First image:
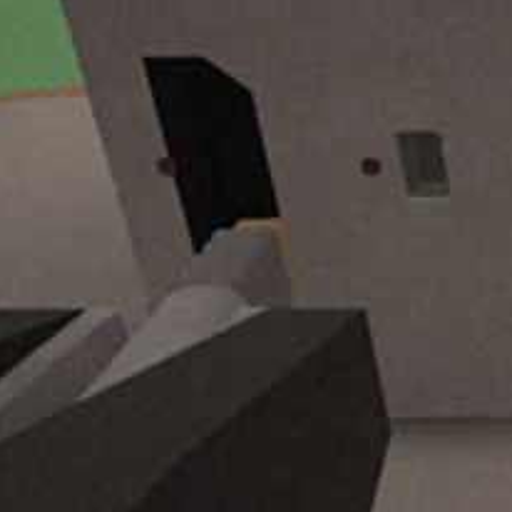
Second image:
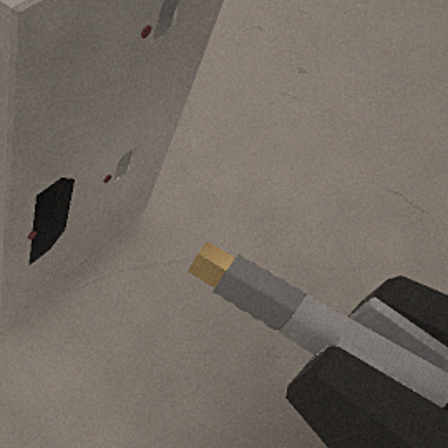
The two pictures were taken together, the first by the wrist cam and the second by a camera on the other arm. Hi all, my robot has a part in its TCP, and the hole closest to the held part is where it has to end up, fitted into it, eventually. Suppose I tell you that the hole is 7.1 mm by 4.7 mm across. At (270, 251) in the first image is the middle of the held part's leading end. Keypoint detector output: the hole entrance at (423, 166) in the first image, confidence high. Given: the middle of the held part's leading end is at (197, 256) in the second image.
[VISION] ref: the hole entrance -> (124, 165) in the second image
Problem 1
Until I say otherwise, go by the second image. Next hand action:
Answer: Swing the part's back end 6 degrees toward the bottom of the picture and 5 degrees to the near side, pivoting on its tip. Shift the part 5.7 mm toward the top of the picture and 4.0 mm to the far side. Then guide it straight in.
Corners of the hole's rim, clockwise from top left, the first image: (395, 133), (439, 133), (450, 198), (406, 198)
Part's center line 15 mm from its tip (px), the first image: (224, 317)
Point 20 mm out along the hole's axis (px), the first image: (360, 231)
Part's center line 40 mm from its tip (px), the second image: (424, 392)
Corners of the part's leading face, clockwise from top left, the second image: (207, 240), (197, 259), (187, 272), (197, 253)
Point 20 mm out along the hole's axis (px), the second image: (203, 222)
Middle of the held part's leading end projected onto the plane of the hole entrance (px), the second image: (101, 183)
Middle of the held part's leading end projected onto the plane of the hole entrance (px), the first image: (358, 170)
